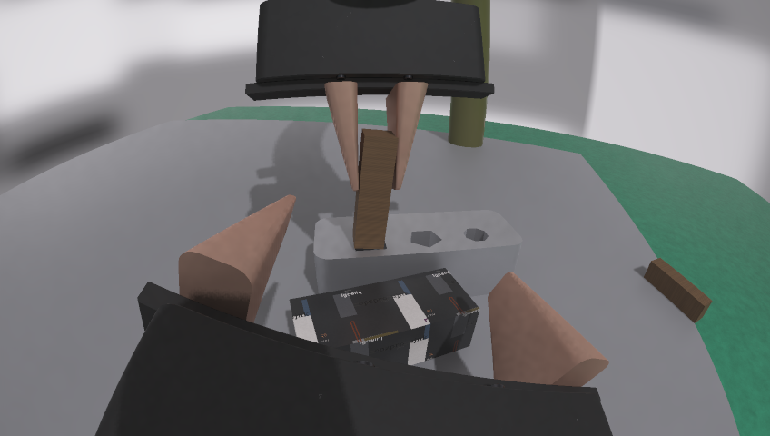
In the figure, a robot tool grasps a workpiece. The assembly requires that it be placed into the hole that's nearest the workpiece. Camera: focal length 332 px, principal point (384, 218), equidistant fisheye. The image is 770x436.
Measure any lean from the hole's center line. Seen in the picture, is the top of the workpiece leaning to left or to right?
right
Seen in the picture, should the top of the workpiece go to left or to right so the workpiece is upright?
left
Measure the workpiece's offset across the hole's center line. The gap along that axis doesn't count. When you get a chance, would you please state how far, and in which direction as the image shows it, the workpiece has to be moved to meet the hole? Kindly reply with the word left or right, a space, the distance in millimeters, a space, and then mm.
right 1.2 mm
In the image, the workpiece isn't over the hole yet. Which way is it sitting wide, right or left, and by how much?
Left, 1.2 mm
